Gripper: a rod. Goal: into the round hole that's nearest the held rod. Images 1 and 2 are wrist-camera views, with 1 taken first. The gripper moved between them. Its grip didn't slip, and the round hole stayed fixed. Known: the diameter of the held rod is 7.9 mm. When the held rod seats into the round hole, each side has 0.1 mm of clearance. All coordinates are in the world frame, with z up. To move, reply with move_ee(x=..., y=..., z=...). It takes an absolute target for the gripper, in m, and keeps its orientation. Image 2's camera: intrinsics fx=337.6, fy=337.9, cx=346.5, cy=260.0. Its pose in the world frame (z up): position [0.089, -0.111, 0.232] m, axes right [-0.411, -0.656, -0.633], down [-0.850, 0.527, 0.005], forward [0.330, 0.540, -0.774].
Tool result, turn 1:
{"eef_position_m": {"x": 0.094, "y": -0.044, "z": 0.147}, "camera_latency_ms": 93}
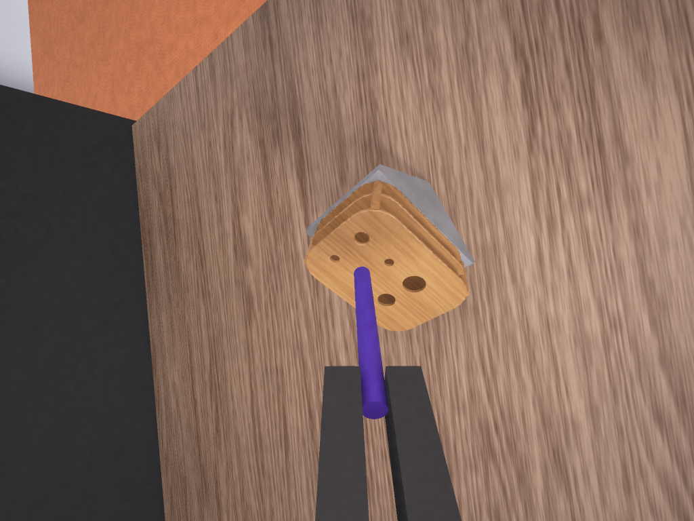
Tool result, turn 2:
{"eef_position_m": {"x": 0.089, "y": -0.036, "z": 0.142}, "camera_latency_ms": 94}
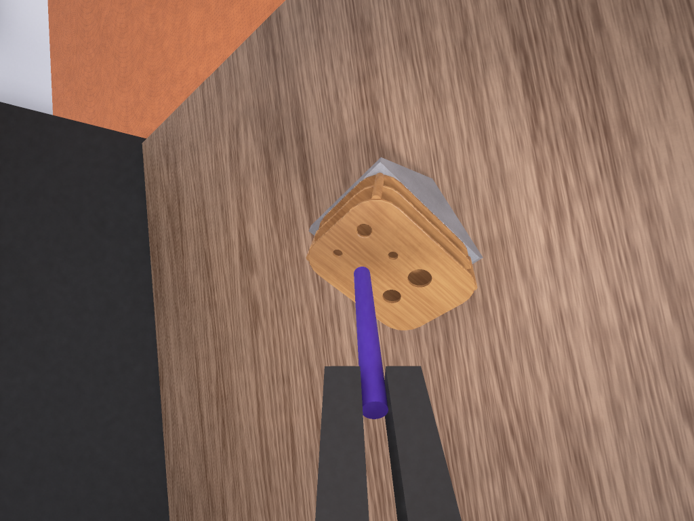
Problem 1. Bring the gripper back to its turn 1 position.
move_ee(x=0.094, y=-0.044, z=0.147)
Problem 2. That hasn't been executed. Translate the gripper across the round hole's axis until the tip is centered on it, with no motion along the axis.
move_ee(x=0.093, y=-0.039, z=0.146)
